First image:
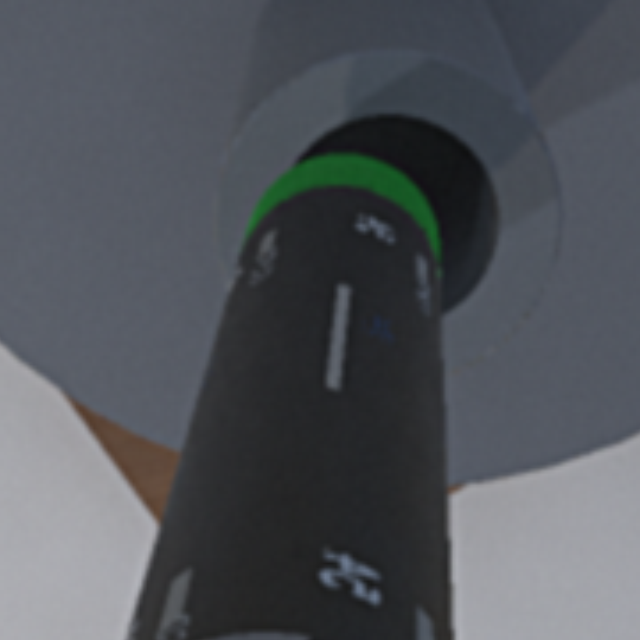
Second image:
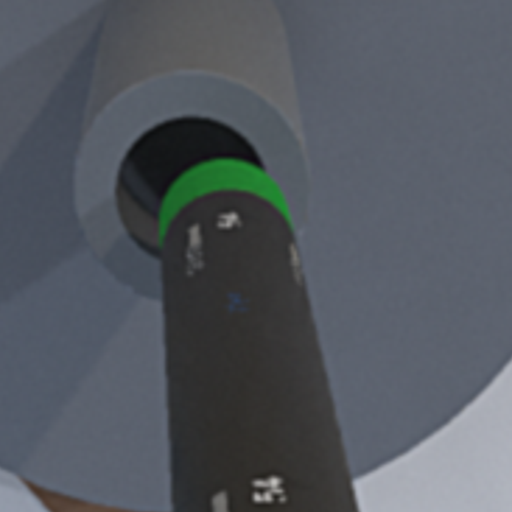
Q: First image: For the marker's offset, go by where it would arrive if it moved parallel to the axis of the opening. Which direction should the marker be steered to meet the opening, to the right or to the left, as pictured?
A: It should be steered to the right.
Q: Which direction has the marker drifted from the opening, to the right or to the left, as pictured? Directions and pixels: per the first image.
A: It has drifted to the left.
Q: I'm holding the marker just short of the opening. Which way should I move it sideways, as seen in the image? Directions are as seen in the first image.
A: Right.
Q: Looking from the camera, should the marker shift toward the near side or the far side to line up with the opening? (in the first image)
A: Far side
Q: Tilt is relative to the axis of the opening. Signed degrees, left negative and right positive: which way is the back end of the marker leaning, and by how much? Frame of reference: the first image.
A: -2.0°
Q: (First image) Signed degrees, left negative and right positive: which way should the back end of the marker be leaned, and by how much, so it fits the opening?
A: +2.0°
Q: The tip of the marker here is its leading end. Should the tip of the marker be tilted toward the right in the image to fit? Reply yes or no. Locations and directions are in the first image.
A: no
